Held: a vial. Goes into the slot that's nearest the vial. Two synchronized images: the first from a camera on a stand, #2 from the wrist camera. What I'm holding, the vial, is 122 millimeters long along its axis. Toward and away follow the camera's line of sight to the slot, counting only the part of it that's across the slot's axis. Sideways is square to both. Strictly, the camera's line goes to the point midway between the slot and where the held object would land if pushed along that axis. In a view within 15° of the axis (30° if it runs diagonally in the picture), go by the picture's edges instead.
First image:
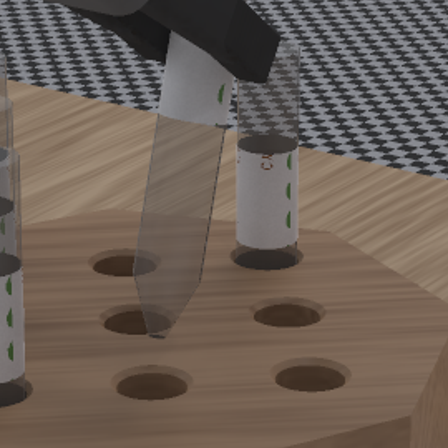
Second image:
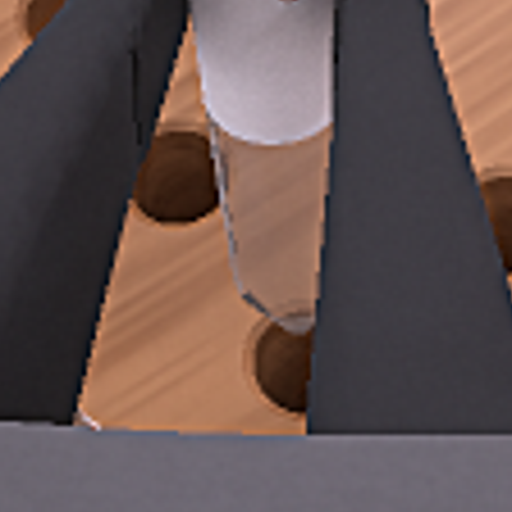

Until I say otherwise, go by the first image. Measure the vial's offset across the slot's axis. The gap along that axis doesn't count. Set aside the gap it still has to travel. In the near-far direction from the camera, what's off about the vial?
It's too far from the camera.

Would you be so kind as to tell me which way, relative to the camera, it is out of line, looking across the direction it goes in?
Away from the camera

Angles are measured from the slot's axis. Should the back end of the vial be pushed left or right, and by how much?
Left, 9°

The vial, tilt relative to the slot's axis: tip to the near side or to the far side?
Near side

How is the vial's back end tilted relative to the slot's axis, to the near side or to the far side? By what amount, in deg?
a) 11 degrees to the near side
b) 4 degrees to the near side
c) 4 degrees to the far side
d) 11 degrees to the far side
d
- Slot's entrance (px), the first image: (151, 382)
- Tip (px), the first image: (157, 336)
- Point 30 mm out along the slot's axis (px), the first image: (151, 280)
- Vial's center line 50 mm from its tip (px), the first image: (186, 157)
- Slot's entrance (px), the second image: (307, 359)
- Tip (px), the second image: (298, 322)
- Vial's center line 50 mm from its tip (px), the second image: (279, 139)
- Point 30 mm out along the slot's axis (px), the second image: (287, 310)
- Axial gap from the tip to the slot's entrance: 12.2 mm
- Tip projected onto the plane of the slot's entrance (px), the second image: (306, 341)
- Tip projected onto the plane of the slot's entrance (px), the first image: (157, 377)
